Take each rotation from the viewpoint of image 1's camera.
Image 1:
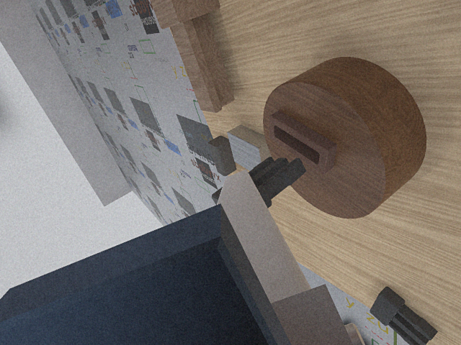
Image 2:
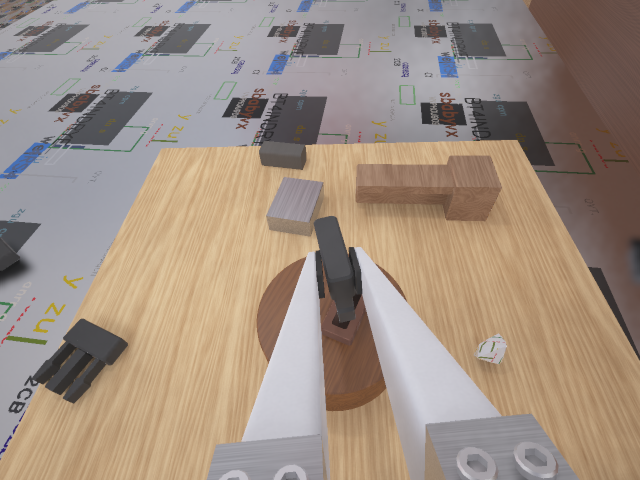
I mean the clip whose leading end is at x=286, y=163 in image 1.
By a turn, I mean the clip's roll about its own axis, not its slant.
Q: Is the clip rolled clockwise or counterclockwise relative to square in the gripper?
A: counterclockwise

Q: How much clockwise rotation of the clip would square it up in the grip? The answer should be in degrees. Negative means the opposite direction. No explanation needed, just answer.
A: 6
